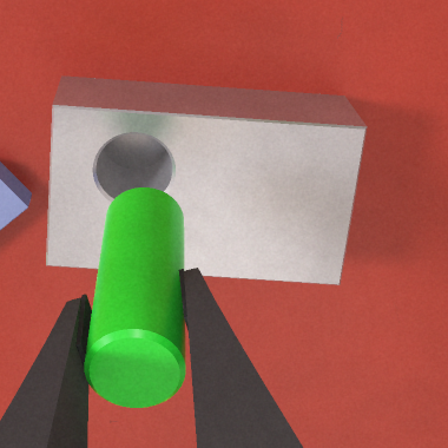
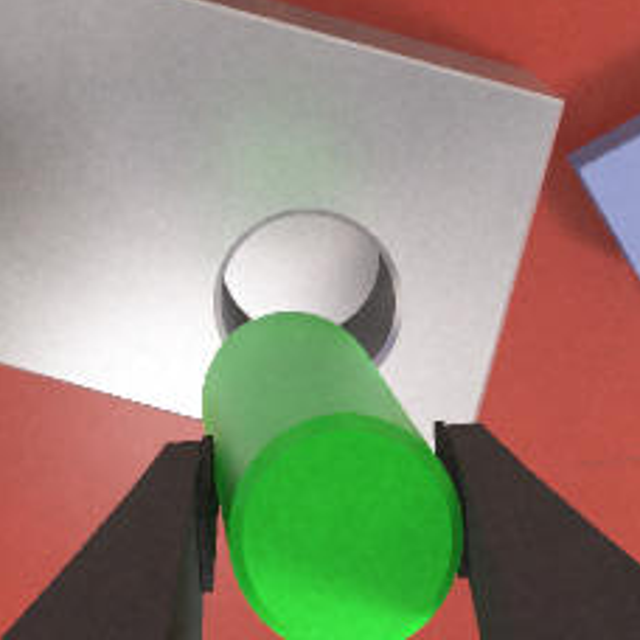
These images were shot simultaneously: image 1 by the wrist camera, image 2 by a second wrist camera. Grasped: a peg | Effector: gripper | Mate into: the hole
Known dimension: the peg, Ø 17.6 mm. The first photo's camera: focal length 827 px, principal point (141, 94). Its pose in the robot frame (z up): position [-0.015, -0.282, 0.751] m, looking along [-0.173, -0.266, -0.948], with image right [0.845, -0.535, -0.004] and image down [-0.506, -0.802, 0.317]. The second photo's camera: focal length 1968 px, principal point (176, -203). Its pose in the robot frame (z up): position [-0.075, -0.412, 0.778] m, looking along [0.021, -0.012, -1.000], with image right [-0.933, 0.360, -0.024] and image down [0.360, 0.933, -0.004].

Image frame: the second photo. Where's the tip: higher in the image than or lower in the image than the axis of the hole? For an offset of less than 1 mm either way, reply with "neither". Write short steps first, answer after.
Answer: Tip at (289, 400), hole at (308, 303)
Gap along the axis ≈ 31.4 mm
Pushed straight in, it lands at (280, 317)
Its miss has a component of 13.7 px down in the image
Scale that way ≈ 8.75 px/mm
Offset = 13.7 / 8.75 = 1.6 mm
=> Lower
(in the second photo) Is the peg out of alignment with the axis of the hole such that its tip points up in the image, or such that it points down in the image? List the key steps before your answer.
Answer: Tip at (289, 400)
30 mm back along its center line: (321, 475)
If it were straight, that would be at (301, 509)
The difference has a component of 32.7 px up in the image
At about 12.03 px/mm, that's 32.7 / 12.03 = 2.7 mm
Its back end leans asin(2.7 / 30) = 5° that way, so its tip points down in the image
=> Down
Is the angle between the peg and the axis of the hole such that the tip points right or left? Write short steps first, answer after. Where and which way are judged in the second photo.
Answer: Tip at (289, 400)
30 mm back along its center line: (321, 475)
If it were straight, that would be at (301, 509)
The difference has a component of 20.1 px right
At about 12.03 px/mm, that's 20.1 / 12.03 = 1.7 mm
Its back end leans asin(1.7 / 30) = 3° that way, so its tip points left
=> Left
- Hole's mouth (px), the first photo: (134, 171)
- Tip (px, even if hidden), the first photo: (145, 218)
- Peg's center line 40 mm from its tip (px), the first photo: (136, 340)
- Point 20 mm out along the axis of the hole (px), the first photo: (133, 205)
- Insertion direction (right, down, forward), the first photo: [0.00, -0.32, 0.95]
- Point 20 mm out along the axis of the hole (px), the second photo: (316, 352)
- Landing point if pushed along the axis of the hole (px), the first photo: (145, 163)
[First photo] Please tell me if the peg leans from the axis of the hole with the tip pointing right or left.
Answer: Right
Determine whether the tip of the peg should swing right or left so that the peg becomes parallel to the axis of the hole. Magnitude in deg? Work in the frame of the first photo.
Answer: Left, 2°
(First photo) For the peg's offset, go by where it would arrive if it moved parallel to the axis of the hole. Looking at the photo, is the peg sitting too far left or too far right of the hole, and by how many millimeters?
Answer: Too far right, 2.8 mm
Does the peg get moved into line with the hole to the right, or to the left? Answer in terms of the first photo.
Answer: left
